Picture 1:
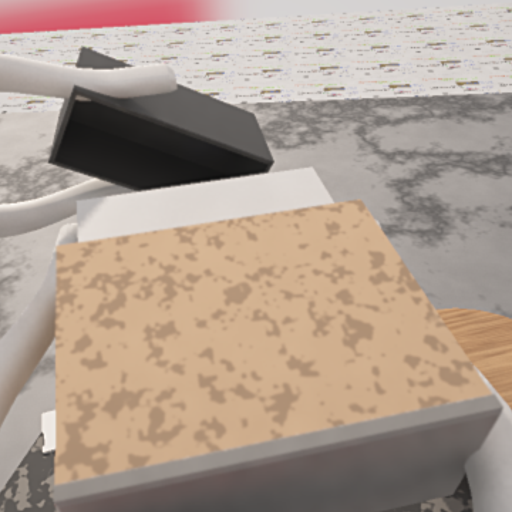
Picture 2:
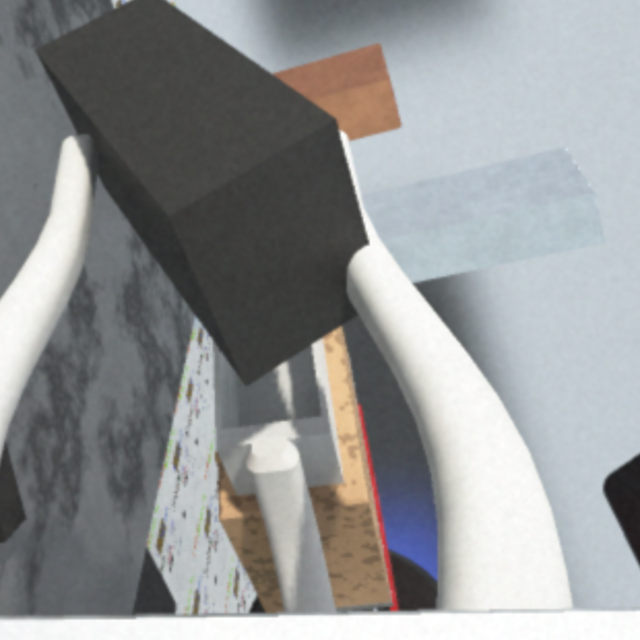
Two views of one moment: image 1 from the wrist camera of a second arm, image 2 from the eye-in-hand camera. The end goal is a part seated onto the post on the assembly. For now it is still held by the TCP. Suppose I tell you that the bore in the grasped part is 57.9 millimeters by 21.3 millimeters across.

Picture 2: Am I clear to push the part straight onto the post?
Not yet. Swing the part's back end 3° to the right and 6° toward the viewer, pivoting on its leading end. Twist it 27° clockwise, as seen from its back end. Move the part 2.8 mm to the right and 4.5 mm away from the viewer. Then guide it straight on.

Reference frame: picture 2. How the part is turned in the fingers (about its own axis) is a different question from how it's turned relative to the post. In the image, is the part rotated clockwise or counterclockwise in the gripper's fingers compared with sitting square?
counterclockwise

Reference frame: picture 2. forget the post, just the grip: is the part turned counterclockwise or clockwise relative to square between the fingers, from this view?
counterclockwise
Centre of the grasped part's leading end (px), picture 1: [164, 163]
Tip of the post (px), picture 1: [199, 216]
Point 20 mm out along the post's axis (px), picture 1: [185, 170]
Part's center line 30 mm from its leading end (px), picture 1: [159, 117]
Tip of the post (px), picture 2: [261, 307]
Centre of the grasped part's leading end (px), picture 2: [222, 235]
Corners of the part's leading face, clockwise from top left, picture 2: [104, 188], [206, 131], [385, 299], [246, 388]
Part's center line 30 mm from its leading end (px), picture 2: [165, 95]
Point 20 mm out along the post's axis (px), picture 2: [241, 241]
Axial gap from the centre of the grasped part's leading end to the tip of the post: 28.0 mm
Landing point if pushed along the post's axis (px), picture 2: [253, 329]
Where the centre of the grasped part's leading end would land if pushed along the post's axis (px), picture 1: [180, 225]
